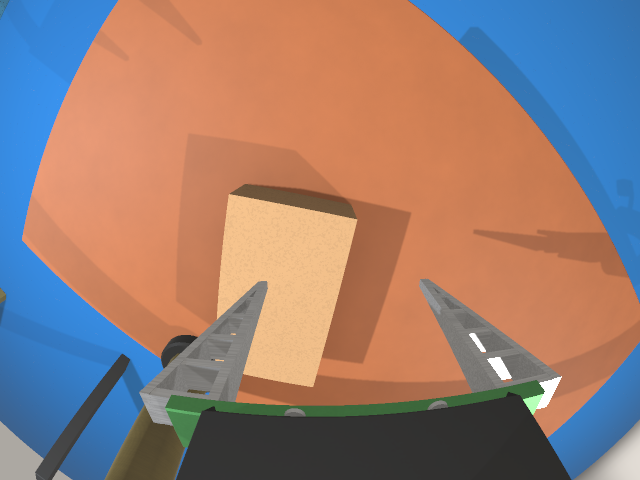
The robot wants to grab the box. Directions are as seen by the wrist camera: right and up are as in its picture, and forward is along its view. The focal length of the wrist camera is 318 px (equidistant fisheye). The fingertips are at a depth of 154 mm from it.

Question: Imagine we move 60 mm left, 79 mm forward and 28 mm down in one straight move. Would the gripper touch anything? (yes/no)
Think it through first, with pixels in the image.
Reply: Path of the gripper's tip: (344, 284) to (255, 305)
Height above the table: 177 mm to 111 mm
Nothing is in the way.
Answer: no

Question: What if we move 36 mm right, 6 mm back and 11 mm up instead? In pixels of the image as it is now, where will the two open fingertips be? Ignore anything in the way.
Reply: (341, 264) and (487, 261)

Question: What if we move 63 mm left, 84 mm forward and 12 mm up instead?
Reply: (206, 253) and (302, 252)

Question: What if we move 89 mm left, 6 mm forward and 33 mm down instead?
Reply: (128, 331) and (247, 341)

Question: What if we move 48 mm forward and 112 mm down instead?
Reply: (284, 425) and (388, 423)

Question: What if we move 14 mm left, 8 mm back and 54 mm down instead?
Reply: (241, 390) and (391, 390)

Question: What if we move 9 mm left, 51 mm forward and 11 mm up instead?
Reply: (266, 257) and (382, 256)

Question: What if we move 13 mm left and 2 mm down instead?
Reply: (242, 289) and (394, 287)
